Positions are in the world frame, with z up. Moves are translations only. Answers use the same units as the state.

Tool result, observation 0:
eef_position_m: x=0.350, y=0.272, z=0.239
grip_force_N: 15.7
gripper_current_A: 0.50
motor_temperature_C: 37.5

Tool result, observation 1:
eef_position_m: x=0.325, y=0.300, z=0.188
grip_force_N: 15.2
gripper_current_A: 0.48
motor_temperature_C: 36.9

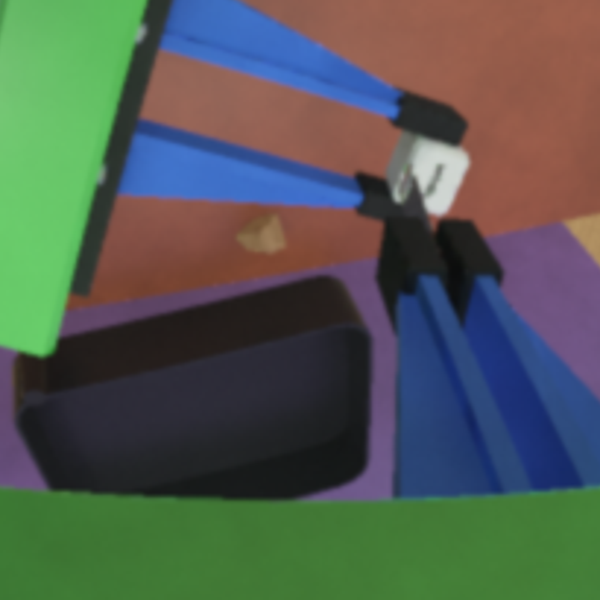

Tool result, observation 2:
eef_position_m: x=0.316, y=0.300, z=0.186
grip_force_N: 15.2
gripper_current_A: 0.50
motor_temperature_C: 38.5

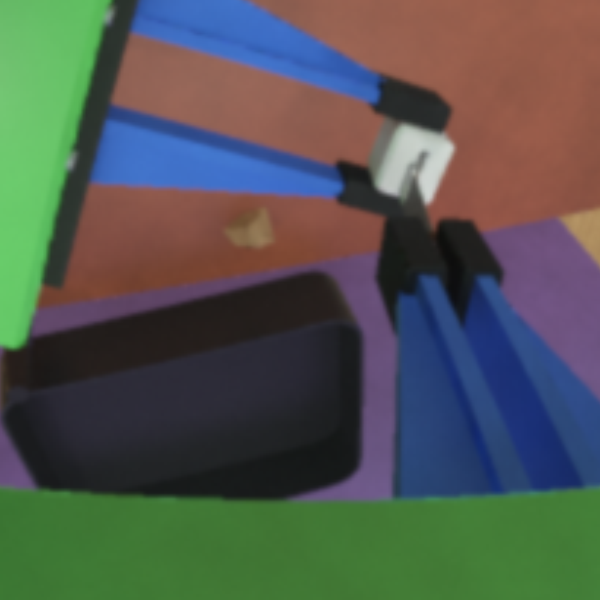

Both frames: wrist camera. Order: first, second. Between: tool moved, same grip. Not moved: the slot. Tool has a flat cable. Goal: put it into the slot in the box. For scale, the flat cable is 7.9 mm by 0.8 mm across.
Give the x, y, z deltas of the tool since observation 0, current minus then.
x=-0.034, y=0.028, z=-0.053
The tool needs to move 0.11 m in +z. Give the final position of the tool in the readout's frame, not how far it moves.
x=0.316, y=0.300, z=0.296
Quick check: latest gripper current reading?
0.50 A
